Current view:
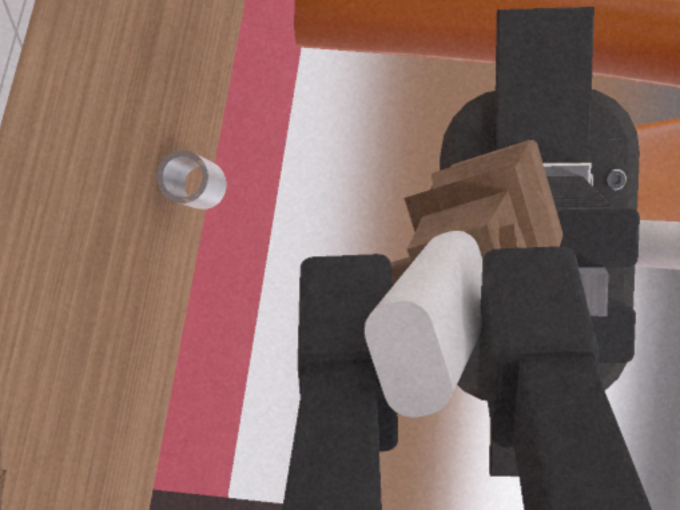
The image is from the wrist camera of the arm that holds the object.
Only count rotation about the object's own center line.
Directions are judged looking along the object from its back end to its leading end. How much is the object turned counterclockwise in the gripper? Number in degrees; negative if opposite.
16.6
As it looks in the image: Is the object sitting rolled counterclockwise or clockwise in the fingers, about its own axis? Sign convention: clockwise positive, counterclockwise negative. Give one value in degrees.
-16.6
